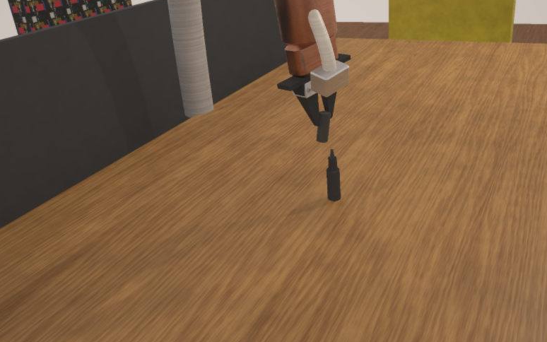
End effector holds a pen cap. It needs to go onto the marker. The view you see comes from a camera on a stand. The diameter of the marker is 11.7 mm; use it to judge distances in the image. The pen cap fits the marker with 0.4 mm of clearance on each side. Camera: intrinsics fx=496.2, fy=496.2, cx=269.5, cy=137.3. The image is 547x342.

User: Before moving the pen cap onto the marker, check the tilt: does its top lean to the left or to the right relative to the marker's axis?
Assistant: Right
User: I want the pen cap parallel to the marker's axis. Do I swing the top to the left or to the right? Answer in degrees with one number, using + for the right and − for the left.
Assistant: -8
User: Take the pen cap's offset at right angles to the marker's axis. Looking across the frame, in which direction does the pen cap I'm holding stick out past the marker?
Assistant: To the left.
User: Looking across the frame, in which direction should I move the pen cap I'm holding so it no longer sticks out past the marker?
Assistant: To the right.
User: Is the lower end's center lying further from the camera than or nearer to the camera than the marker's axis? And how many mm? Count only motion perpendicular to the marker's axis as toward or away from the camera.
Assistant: Hard to tell from this view: probably between 5 mm nearer and 8 mm further. I'd look again from closer, or from another side.
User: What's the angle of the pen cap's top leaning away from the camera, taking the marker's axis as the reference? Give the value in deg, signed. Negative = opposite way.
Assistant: 5
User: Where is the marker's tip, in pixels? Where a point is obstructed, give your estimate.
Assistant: (331, 149)
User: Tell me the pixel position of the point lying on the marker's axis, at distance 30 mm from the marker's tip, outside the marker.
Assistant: (330, 127)
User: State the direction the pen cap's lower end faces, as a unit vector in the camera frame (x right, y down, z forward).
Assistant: [-0.06, 0.94, 0.34]
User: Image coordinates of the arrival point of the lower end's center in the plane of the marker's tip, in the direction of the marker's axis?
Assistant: (322, 149)
